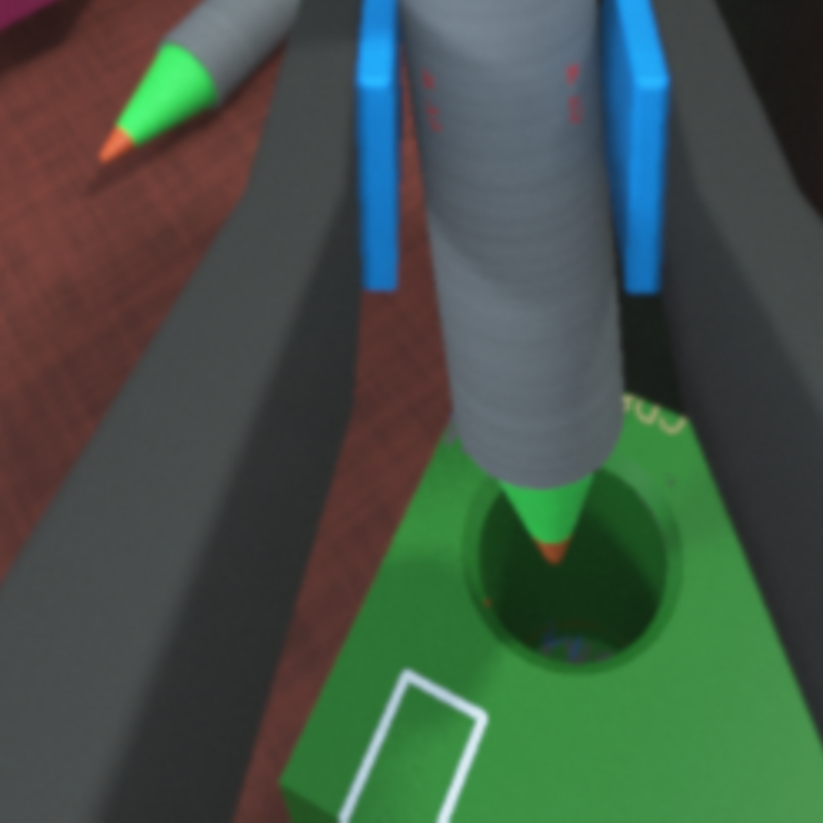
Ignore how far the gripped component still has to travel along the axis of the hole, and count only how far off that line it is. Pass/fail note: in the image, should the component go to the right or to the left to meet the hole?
To the right
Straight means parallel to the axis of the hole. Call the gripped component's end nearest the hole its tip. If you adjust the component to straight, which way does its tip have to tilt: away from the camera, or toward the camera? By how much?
Away from the camera, 7.5 degrees
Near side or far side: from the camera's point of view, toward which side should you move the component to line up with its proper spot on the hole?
Far side
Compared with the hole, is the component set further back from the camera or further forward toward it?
Further forward
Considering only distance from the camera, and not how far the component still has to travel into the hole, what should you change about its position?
Move it farther from the camera
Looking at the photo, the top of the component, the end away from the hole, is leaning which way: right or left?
left
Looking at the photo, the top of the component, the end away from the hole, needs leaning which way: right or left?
right
